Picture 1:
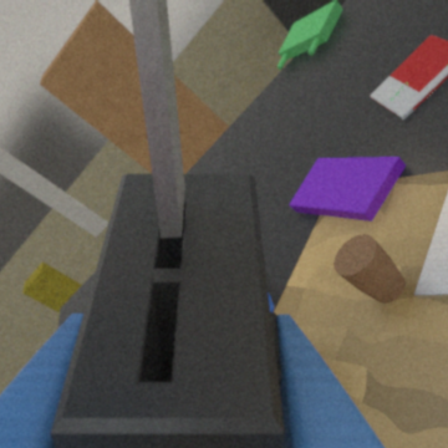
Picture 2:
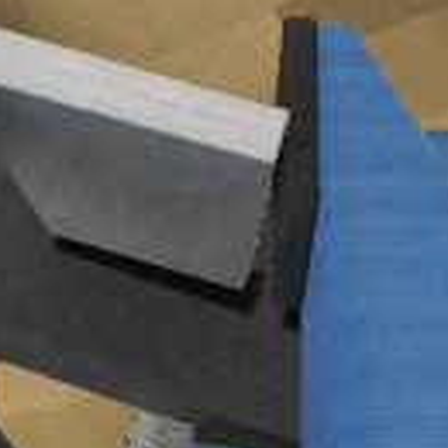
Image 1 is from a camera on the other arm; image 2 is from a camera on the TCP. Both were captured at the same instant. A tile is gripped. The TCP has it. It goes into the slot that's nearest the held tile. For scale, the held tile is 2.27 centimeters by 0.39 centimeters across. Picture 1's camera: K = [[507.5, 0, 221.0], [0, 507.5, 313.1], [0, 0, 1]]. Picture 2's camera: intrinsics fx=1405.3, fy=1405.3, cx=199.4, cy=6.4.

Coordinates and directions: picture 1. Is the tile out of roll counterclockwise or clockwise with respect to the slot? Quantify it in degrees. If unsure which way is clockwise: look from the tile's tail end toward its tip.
Counterclockwise, 1 deg

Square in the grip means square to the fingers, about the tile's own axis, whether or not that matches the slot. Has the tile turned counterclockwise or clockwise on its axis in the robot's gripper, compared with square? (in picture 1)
Clockwise

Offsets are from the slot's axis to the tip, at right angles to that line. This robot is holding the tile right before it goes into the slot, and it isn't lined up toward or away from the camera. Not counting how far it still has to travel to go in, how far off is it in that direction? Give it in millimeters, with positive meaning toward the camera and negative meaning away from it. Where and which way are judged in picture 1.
-1.5 mm

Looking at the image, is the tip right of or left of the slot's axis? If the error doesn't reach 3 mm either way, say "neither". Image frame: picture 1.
neither

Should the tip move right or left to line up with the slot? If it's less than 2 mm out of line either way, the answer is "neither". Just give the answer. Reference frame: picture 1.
neither

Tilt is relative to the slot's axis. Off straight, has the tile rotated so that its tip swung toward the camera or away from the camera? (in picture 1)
Toward the camera

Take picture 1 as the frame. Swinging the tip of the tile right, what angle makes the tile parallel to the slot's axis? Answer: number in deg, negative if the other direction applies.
-3

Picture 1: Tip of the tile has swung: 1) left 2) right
2

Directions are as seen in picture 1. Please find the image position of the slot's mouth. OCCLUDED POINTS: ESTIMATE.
(171, 232)

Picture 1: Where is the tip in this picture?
(173, 210)

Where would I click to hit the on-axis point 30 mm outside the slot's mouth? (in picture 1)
(161, 81)

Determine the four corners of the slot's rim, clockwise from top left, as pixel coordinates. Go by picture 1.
(164, 202), (186, 202), (180, 267), (154, 267)

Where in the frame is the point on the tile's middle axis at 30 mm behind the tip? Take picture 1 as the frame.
(155, 47)

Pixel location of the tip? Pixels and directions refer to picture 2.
(150, 245)

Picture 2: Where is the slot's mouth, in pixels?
(159, 260)

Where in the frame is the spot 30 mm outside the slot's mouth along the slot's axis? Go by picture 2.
(185, 210)

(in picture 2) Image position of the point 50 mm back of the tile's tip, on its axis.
(129, 153)

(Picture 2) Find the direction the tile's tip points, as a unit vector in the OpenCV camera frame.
[0.00, 0.31, 0.95]

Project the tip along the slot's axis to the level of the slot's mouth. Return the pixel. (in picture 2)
(148, 251)

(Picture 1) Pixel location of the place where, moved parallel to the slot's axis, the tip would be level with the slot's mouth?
(174, 228)
